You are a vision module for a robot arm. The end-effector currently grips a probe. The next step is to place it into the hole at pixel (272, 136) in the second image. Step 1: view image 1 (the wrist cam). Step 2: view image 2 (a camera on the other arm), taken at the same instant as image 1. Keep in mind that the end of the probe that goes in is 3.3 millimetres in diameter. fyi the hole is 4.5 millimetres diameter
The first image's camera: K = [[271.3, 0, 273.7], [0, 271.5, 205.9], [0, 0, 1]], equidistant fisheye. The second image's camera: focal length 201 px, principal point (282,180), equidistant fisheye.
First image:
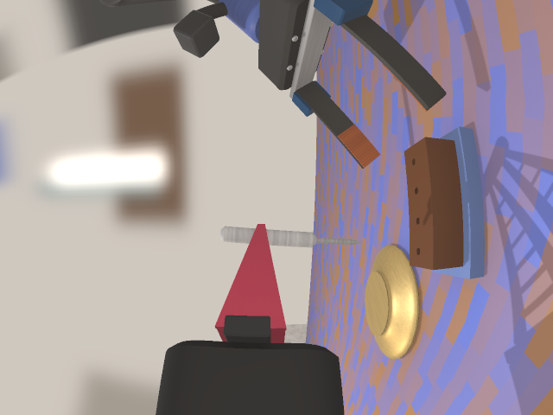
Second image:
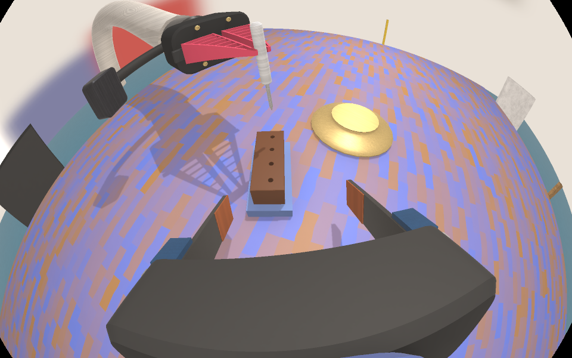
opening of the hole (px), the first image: (418,251)
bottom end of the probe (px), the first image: (360,242)
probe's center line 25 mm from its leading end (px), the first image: (320,240)
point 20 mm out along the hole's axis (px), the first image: (390,252)
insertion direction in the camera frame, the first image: [1.00, 0.00, 0.00]
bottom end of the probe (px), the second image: (271,110)
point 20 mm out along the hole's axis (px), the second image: (271,121)
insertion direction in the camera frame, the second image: [0.03, 0.59, 0.80]
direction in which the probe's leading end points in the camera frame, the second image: [0.11, 0.54, 0.84]
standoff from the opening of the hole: 38.2 mm
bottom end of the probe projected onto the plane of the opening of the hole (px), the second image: (274,141)
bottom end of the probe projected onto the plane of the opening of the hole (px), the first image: (416,240)
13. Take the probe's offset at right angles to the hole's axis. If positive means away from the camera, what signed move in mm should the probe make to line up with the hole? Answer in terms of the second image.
+7.0 mm
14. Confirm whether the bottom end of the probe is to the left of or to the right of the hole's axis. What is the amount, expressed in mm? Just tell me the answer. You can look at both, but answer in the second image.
1.5 mm right
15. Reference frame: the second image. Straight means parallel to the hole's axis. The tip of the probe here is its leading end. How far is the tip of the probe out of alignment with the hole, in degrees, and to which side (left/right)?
5 degrees, right
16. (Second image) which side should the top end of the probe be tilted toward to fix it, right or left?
right
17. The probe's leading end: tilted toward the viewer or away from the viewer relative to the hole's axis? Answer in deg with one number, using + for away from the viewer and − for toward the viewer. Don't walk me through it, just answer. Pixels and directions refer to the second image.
3
